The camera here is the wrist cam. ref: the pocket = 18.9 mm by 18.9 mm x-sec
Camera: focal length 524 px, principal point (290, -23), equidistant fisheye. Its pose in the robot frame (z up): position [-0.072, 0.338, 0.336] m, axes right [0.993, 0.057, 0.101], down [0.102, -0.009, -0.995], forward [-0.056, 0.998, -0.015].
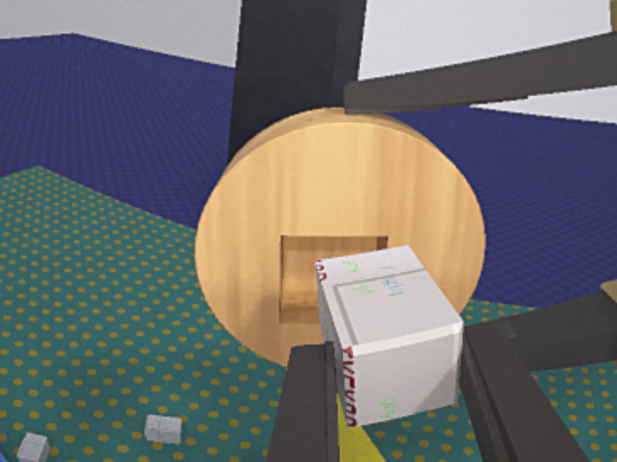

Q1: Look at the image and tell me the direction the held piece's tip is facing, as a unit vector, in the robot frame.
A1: [-0.15, 0.99, -0.06]
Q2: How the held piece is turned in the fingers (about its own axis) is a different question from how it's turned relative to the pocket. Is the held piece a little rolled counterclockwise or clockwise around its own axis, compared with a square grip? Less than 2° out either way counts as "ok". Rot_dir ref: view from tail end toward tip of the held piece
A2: ok
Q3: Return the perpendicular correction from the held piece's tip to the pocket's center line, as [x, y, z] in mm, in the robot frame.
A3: [-4.0, -0.4, -4.1]
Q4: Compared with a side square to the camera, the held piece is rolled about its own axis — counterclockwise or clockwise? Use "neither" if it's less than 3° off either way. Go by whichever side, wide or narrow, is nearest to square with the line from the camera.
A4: Clockwise
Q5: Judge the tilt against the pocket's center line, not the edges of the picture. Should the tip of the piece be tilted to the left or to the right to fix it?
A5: The tip should be tilted to the right.
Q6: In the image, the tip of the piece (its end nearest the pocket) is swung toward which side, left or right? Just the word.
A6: left
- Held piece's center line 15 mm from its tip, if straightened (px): (372, 339)
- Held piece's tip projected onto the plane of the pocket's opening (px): (357, 264)
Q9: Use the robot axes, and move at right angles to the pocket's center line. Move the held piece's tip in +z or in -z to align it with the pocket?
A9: -z
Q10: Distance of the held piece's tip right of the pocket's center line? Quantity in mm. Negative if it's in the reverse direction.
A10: 4.9
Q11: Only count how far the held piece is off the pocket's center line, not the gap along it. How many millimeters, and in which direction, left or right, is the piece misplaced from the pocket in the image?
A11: 4.9 mm, right
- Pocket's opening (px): (332, 282)
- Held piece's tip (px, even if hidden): (362, 289)
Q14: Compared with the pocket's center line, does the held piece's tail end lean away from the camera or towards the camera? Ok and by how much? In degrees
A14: 4° away
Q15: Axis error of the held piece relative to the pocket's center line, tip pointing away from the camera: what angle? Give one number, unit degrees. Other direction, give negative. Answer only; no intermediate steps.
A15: -4
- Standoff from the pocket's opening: 9.4 mm
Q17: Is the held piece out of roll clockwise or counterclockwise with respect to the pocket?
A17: Counterclockwise
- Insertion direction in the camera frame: [0.03, 0.09, 1.00]
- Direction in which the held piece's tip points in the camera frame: [-0.10, 0.04, 0.99]
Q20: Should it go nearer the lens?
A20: No
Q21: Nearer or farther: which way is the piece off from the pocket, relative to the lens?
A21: Nearer
